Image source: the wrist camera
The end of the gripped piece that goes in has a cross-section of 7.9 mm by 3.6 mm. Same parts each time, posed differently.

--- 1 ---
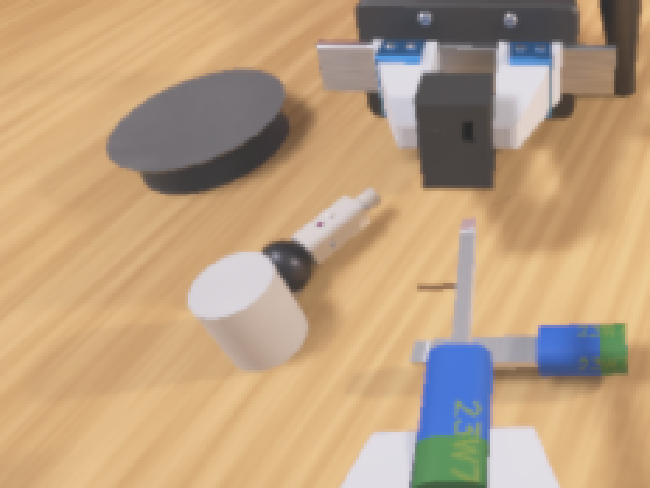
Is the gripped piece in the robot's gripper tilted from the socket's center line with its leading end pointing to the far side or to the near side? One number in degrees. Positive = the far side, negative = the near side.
-4.5

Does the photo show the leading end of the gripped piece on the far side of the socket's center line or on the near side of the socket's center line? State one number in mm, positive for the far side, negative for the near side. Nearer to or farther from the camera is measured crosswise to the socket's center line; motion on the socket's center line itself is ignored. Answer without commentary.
0.5

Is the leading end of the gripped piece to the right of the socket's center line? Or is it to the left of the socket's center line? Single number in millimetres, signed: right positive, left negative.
4.1

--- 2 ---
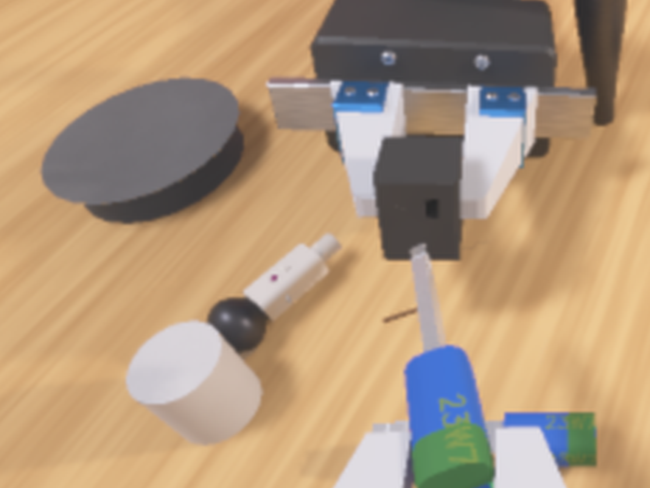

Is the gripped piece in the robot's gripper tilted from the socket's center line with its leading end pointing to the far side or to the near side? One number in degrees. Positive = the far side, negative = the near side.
10.6

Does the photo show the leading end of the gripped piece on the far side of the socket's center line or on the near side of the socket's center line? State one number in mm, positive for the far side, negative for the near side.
-4.4

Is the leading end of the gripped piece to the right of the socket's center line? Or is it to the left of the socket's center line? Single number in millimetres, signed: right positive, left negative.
-1.2

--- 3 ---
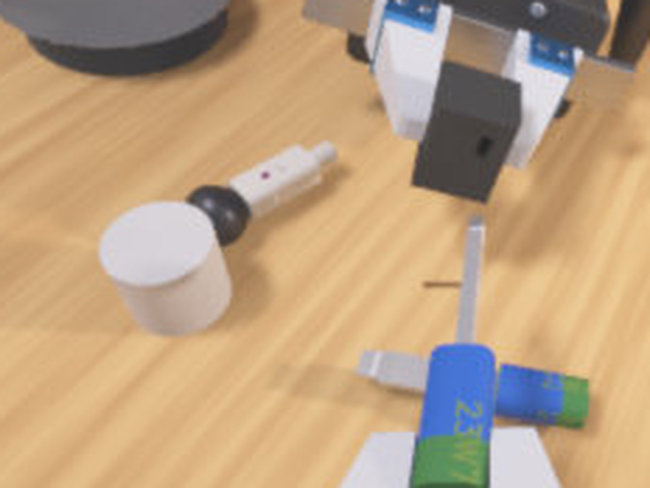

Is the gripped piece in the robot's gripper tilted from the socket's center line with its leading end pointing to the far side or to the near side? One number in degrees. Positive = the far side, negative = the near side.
3.2

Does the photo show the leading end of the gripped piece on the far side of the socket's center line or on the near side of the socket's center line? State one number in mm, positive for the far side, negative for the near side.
3.1

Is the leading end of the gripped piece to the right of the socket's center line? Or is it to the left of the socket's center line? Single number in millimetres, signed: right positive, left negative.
-0.1
